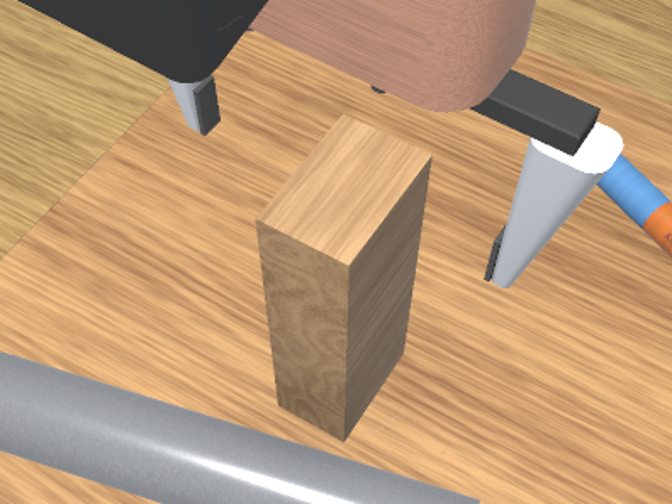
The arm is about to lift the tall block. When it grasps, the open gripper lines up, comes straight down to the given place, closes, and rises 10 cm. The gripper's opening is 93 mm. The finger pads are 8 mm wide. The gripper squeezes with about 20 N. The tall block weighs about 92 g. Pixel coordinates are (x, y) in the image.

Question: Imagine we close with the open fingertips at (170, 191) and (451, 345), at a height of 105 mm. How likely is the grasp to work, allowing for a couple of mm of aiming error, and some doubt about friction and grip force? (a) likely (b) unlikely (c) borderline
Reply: c
